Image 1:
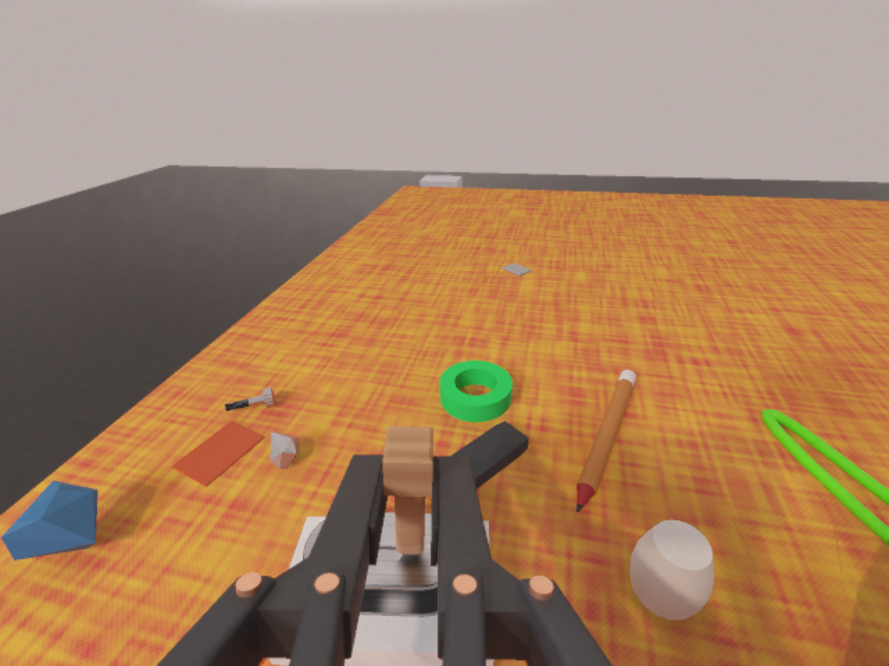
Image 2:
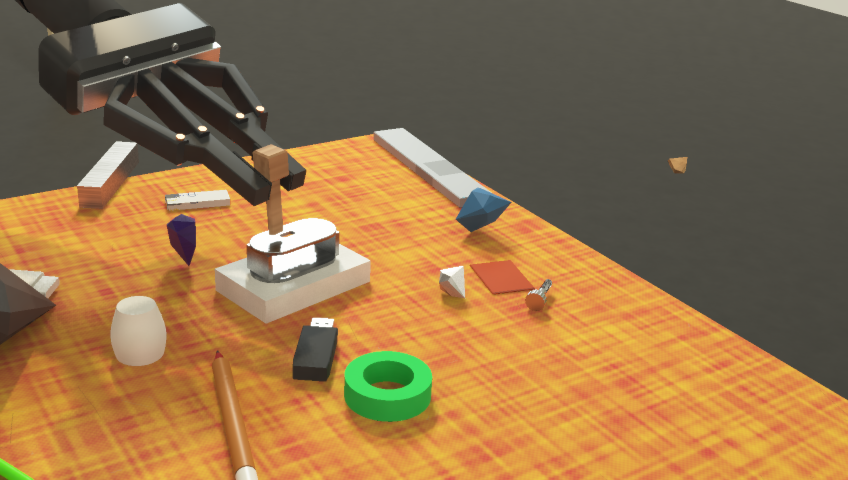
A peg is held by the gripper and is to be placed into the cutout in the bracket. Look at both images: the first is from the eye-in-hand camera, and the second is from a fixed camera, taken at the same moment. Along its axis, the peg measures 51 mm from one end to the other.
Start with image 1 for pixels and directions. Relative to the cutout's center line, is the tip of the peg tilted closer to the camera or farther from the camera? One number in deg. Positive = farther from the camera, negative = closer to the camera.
+1
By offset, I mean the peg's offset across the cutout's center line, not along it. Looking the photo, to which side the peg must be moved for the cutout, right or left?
Left
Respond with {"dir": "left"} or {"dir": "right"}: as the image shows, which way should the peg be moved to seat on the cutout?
{"dir": "left"}
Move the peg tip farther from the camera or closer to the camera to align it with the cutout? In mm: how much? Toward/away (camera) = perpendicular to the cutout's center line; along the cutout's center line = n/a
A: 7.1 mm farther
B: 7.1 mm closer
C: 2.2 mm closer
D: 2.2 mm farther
D
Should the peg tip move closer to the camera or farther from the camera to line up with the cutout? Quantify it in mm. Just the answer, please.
2.2 mm farther
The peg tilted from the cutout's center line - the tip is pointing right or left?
Left
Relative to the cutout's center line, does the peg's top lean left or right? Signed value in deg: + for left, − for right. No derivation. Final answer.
-4
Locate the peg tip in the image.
(410, 547)
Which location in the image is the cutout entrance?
(387, 553)
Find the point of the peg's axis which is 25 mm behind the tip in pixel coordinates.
(409, 500)
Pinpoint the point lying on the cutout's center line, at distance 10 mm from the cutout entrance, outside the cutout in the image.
(384, 536)
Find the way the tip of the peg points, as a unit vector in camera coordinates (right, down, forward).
[-0.03, 0.84, 0.54]
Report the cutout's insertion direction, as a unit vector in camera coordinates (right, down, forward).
[0.03, 0.84, 0.54]
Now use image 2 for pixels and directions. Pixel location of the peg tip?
(276, 232)
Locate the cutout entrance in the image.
(287, 234)
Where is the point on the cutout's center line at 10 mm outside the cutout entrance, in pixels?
(287, 218)
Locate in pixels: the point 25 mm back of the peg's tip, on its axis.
(273, 192)
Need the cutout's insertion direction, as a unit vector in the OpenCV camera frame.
[-0.05, 0.90, 0.44]
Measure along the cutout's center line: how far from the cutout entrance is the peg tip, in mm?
3.9 mm
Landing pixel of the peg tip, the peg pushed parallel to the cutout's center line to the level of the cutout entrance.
(276, 238)
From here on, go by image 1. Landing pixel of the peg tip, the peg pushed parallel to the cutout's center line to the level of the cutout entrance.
(411, 554)
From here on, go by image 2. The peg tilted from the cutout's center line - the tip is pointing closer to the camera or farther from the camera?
Farther
